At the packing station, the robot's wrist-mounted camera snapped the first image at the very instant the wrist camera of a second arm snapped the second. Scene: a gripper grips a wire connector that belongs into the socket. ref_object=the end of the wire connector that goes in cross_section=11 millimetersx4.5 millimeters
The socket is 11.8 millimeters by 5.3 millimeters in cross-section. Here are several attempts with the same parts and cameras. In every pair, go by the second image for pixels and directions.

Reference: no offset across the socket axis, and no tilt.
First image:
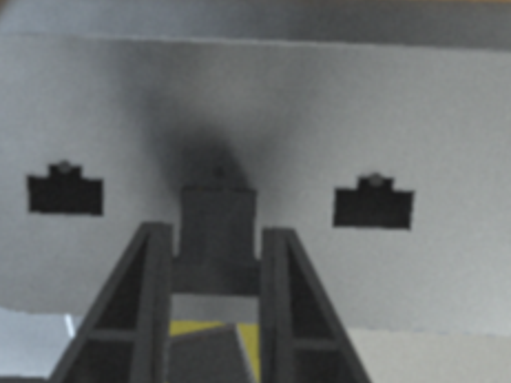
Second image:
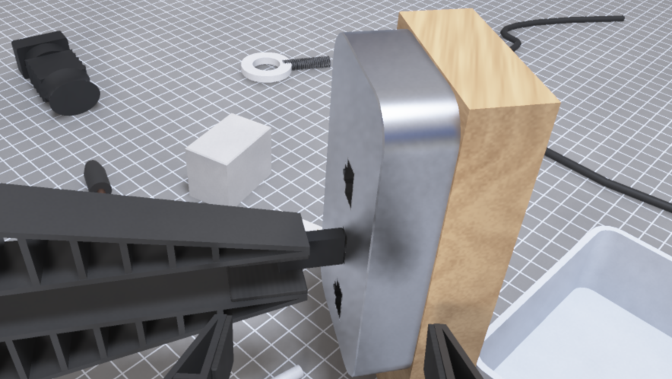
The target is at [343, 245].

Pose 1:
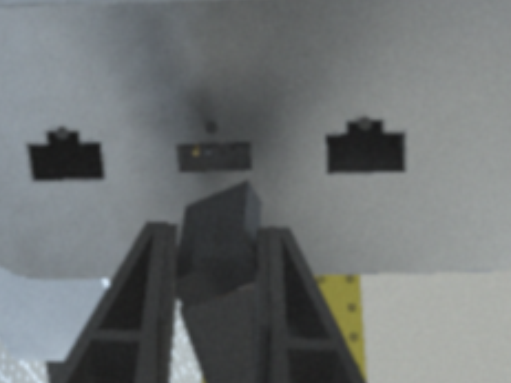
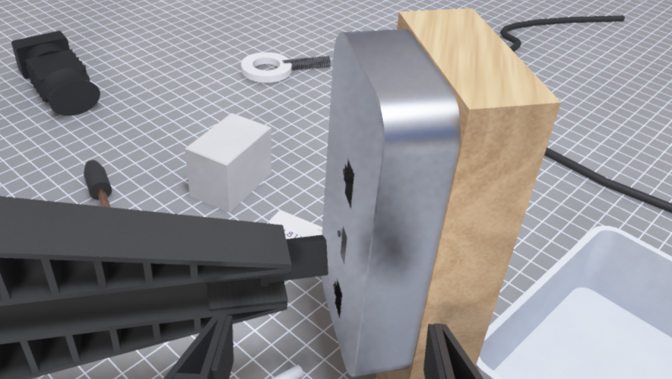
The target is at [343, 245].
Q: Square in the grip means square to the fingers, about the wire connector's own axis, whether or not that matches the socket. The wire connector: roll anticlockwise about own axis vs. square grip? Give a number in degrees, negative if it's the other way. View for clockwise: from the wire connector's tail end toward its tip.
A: 29.9
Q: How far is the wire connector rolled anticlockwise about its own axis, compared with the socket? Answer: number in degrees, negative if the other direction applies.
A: 24.3

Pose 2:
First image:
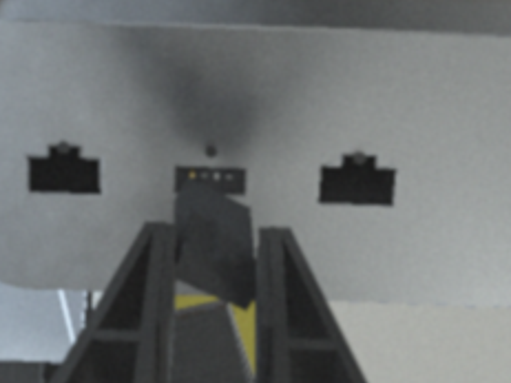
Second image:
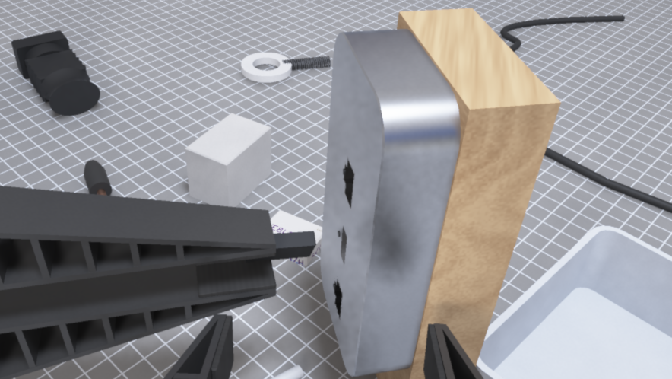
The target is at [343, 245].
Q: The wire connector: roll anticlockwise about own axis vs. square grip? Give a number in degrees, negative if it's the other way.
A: -28.1
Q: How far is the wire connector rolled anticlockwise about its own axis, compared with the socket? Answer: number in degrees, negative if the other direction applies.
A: -28.1

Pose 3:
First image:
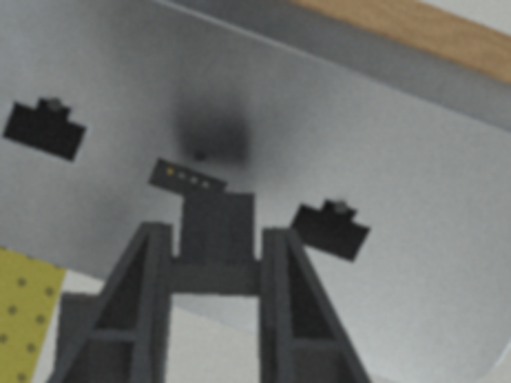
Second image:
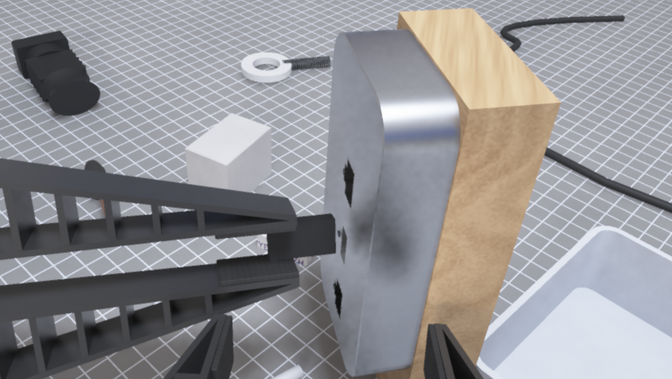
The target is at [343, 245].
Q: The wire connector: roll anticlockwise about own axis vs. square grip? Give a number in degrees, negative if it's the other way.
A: 0.0
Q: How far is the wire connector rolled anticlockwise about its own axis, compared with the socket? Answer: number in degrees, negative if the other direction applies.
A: 19.9

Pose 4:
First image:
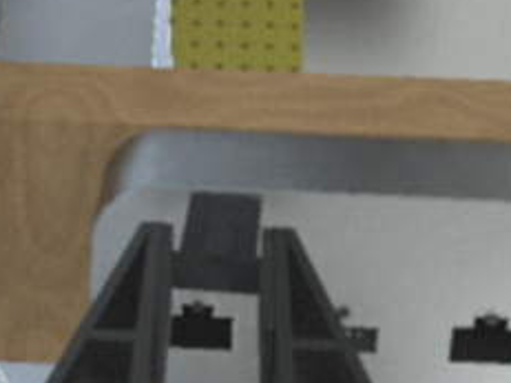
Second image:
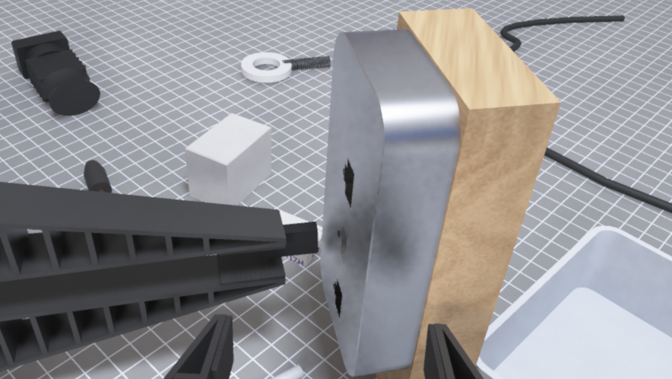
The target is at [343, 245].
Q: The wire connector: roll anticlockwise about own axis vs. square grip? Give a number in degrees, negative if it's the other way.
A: -0.1
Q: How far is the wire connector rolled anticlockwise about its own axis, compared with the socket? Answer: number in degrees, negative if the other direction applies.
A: 0.0

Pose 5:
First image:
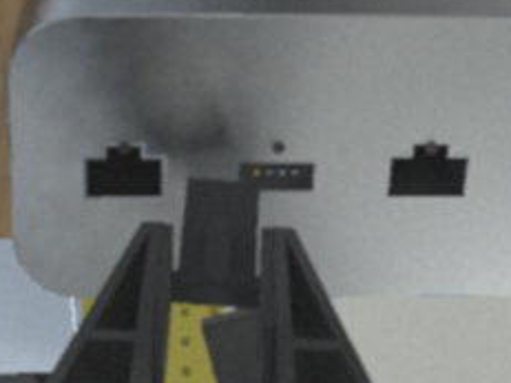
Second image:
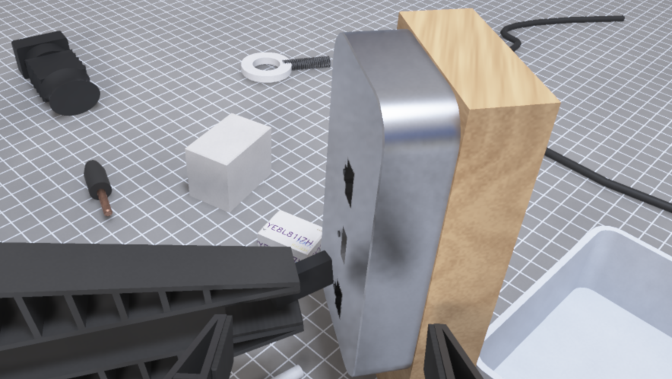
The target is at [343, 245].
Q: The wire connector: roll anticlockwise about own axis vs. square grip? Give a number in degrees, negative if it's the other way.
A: -0.4
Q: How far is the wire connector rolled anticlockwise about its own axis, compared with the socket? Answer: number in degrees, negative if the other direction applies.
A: 0.1
